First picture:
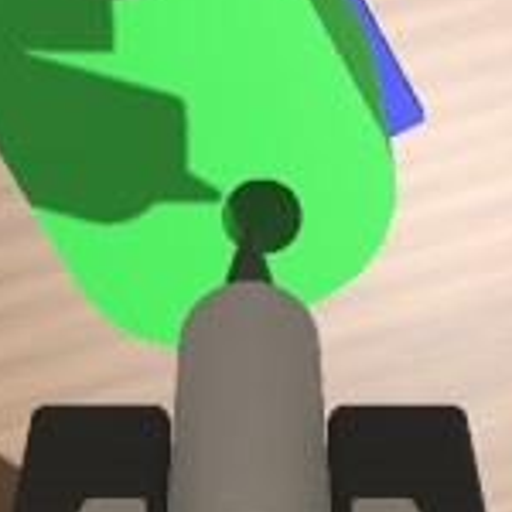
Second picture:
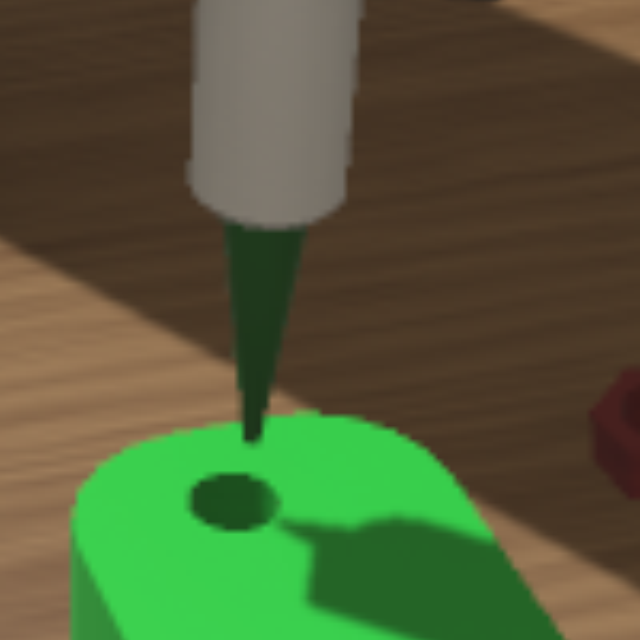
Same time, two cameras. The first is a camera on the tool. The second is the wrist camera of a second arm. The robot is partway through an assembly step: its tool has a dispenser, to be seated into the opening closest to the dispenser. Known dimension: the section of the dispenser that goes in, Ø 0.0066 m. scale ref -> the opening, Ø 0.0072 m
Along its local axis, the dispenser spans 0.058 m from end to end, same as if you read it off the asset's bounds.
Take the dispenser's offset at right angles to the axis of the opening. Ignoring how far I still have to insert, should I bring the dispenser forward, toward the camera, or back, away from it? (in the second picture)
I should bring it back.

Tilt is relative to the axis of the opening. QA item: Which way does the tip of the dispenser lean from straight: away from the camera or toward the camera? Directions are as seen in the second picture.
The tip leans 2.5° toward the camera.

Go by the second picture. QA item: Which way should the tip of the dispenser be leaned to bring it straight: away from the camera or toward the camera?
The tip should be leaned 2.5° away from the camera.

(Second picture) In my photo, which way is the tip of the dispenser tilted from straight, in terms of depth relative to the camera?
Toward the camera

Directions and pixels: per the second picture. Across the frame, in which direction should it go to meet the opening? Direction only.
left

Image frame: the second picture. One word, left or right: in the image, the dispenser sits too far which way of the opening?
right
